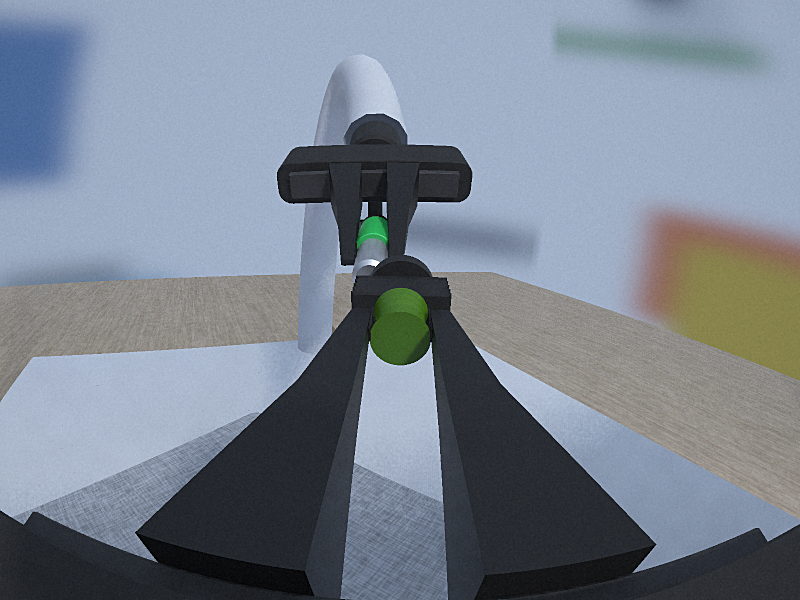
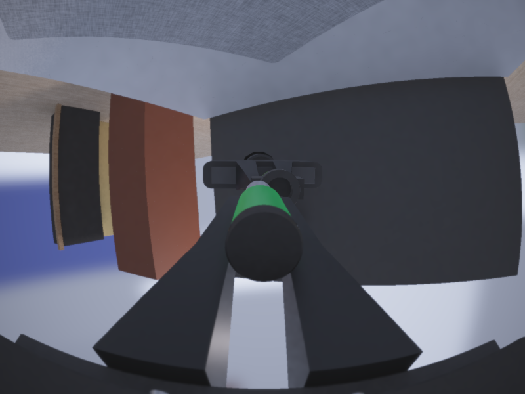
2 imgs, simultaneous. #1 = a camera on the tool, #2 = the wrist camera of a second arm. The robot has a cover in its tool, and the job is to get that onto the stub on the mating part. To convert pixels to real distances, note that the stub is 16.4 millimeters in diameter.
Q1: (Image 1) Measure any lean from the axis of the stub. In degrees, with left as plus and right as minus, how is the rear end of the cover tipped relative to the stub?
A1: +2.2°
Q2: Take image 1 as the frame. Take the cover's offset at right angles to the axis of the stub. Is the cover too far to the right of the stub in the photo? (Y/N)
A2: Y
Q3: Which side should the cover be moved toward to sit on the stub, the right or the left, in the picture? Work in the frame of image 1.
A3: left
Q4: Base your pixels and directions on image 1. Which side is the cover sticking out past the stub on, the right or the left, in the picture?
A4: right
